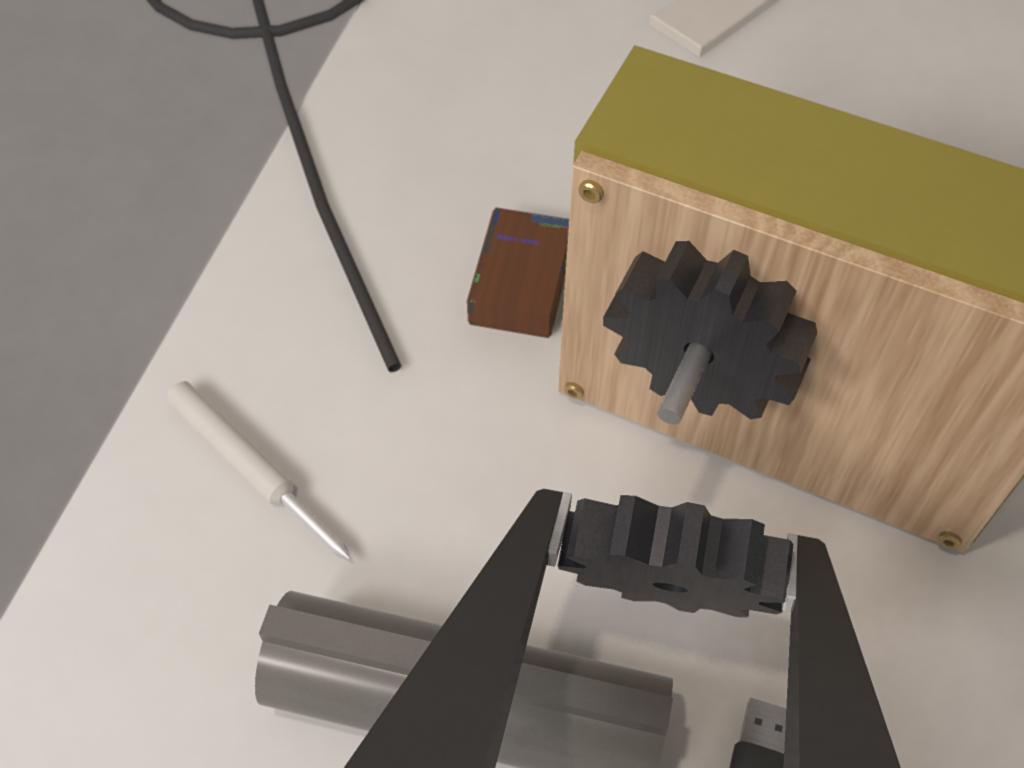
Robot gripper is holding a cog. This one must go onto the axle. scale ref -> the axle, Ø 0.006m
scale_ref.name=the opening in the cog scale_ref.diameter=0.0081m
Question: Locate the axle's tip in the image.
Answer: (668, 416)
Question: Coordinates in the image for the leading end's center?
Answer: (679, 531)
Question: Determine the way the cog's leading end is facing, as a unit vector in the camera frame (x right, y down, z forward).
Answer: [0.20, -0.92, 0.34]
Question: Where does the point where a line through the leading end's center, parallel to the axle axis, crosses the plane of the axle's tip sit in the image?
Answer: (718, 443)
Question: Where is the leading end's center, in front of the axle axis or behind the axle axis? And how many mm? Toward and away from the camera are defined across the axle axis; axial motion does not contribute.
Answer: Behind, 1.9 mm
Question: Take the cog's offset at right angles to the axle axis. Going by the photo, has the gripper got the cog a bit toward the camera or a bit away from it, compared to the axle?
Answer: A bit away from the camera, 1.9 mm.
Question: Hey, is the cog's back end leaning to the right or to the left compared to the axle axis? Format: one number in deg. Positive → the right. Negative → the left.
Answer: 14
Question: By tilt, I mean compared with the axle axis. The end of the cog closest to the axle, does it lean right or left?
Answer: It leans left.
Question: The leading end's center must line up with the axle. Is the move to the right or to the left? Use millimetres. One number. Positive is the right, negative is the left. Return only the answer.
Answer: -13.3
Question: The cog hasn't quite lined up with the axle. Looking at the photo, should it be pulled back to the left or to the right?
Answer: It should be pulled back to the left.
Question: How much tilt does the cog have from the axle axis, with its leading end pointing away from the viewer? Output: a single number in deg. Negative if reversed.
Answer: -12
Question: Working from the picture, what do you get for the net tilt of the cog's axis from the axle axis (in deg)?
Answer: 18 degrees
